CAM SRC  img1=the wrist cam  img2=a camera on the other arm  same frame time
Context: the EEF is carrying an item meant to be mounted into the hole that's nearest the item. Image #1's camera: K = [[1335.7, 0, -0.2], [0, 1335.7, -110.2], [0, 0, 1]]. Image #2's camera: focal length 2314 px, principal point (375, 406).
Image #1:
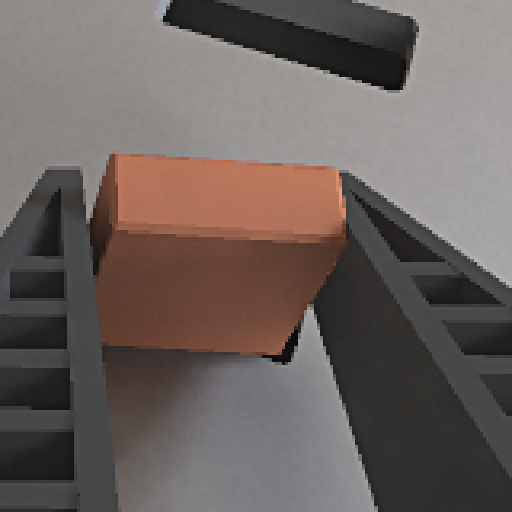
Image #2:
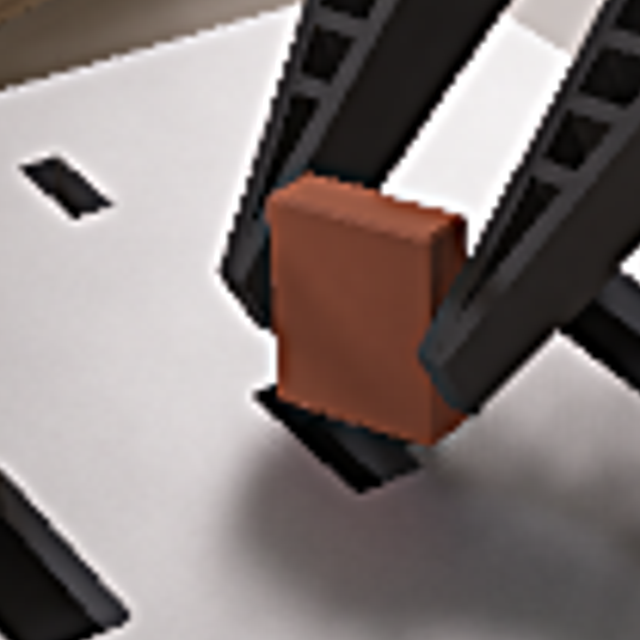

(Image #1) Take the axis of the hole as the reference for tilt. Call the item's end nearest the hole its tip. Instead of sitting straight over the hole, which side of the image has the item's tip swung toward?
Left

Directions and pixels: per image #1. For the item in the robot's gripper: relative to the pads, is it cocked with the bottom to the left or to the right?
Left

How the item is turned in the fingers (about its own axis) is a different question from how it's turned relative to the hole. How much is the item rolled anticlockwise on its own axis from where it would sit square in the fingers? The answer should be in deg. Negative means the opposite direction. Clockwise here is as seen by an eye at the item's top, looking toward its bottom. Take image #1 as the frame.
0

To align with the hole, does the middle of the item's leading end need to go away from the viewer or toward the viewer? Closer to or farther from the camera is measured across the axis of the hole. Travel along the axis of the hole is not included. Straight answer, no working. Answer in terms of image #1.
Away

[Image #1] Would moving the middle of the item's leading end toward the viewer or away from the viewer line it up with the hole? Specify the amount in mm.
3.3 mm away

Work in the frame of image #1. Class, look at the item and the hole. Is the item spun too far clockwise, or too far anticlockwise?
anticlockwise

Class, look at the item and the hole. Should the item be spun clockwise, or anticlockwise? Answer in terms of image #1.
clockwise

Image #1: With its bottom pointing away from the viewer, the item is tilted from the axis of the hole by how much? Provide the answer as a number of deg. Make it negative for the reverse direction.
3
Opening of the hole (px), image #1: (196, 292)
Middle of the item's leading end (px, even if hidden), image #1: (174, 314)
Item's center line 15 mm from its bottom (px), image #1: (210, 234)
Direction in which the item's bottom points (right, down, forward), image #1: [-0.09, 0.65, 0.75]
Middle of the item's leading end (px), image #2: (372, 412)
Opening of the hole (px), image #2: (334, 429)
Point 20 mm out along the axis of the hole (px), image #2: (335, 249)
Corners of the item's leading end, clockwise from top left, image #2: (283, 400), (317, 377), (463, 423), (431, 448)
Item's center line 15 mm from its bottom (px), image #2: (368, 268)
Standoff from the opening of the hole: 1.3 mm
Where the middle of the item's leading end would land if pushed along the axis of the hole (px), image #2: (372, 423)
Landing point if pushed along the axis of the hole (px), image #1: (172, 322)

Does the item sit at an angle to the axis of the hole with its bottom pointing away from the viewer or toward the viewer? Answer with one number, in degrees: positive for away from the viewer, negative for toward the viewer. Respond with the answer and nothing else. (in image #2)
-7

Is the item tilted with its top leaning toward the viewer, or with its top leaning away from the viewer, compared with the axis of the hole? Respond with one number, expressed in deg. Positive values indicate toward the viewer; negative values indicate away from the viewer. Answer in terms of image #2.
-7

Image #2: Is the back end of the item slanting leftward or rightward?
It slants leftward.

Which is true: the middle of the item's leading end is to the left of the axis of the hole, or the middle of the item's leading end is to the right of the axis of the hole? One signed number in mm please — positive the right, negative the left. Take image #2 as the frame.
3.5

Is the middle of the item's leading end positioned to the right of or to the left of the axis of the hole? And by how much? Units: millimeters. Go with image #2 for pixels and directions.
3.5 mm right
